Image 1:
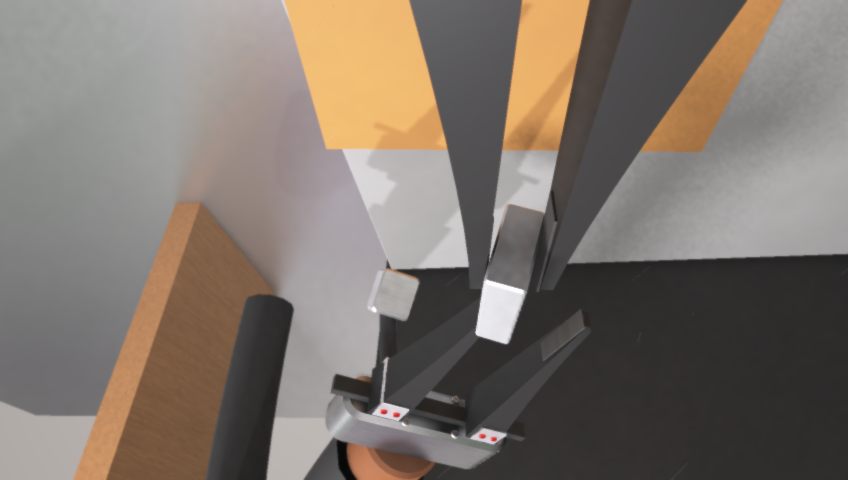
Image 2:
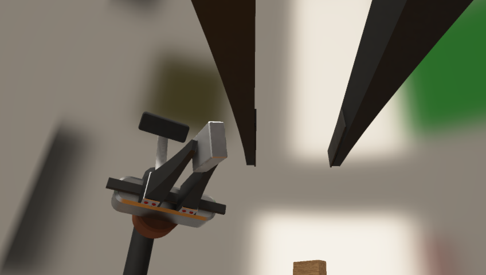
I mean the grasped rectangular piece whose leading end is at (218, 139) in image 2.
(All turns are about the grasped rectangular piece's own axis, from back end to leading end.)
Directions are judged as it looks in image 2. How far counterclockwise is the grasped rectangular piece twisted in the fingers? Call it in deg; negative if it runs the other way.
+16

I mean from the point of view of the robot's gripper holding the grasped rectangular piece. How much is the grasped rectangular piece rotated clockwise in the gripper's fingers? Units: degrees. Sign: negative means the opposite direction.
+16

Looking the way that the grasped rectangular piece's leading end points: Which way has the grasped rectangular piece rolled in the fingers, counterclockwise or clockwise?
Clockwise

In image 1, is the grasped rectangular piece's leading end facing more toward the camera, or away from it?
Away

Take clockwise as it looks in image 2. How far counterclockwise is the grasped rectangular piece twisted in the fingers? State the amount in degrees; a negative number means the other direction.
+16
